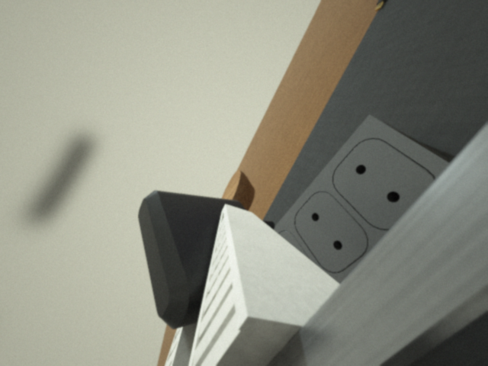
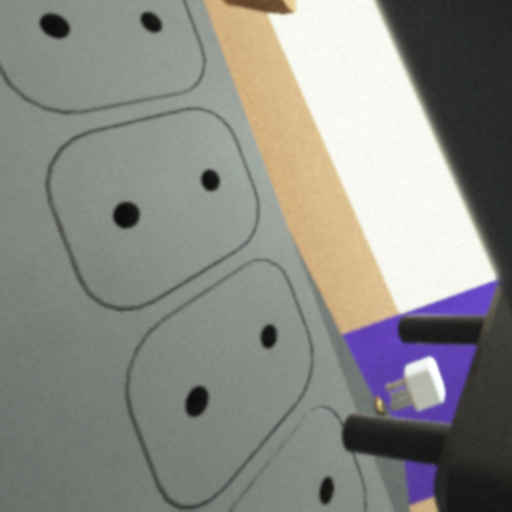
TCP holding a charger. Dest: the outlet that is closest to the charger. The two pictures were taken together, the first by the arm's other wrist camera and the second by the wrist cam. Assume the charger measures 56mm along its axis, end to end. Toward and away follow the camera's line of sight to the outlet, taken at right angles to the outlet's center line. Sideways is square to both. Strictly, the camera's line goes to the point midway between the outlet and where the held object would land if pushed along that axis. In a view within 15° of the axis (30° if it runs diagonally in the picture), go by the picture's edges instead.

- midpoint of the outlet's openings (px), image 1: (325, 230)
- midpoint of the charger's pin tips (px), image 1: (284, 241)
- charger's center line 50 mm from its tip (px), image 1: (172, 245)
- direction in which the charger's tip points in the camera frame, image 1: [0.75, 0.15, 0.64]
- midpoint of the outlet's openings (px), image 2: (236, 365)
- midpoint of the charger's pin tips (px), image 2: (378, 374)
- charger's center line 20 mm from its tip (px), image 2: (504, 382)
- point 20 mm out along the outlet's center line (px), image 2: (311, 363)
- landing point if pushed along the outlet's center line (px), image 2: (222, 377)
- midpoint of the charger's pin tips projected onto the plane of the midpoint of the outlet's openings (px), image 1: (330, 235)
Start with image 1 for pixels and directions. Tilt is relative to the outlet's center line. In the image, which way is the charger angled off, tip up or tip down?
Tip down
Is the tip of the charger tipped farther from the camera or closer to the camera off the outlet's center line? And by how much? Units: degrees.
farther, 3°
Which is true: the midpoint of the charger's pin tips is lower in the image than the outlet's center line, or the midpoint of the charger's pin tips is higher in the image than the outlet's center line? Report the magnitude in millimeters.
lower, 3 mm
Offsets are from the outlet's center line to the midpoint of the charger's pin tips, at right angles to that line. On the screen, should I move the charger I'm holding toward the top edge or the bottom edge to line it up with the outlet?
top
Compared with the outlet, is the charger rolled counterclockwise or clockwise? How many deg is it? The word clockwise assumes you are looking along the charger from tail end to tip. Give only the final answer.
counterclockwise, 8°
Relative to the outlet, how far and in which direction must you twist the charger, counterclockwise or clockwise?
Twist it 8° clockwise.
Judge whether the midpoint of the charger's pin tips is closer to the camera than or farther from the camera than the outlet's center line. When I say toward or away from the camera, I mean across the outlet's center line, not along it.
closer
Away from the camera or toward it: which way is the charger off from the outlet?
toward
